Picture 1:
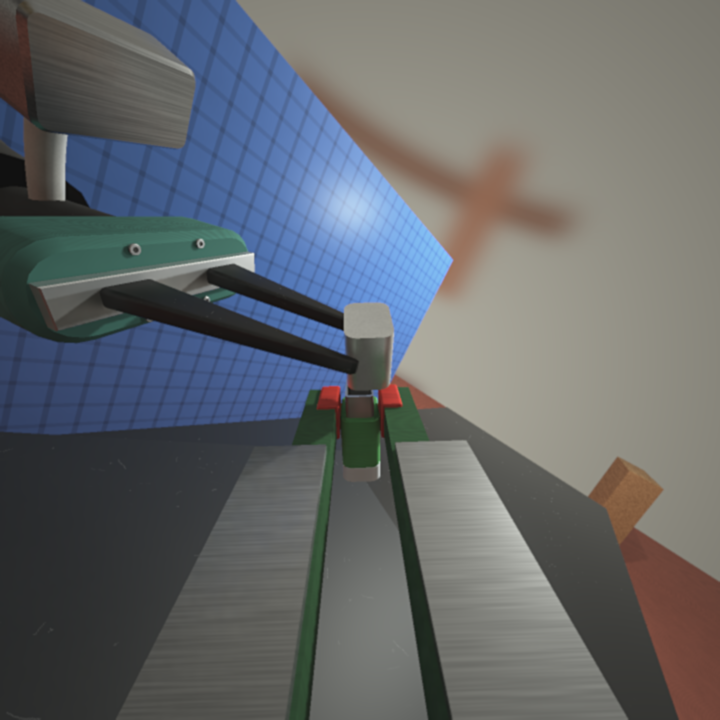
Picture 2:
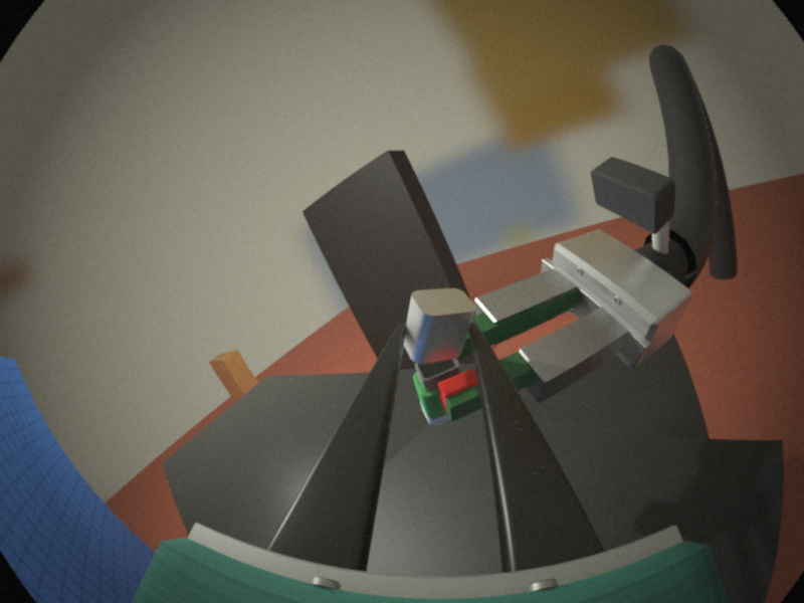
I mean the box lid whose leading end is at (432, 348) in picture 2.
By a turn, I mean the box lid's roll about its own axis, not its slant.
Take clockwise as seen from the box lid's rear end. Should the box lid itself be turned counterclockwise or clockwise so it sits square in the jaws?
clockwise
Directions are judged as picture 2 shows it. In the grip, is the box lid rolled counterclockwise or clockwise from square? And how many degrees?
counterclockwise, 24 degrees
